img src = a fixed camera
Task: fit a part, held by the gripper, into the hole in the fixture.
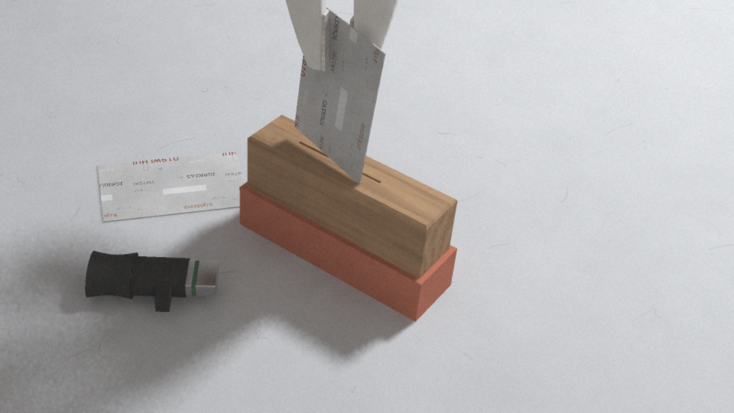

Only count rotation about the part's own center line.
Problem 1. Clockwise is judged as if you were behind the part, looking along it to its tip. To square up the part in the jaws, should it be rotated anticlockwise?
Yes

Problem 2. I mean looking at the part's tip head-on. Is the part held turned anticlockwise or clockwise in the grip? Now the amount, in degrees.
Anticlockwise, 31°

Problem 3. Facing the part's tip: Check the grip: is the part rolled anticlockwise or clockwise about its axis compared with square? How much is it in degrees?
Anticlockwise, 31°

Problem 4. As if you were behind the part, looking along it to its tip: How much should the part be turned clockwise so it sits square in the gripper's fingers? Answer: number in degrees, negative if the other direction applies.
-31

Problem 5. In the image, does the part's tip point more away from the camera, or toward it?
Away
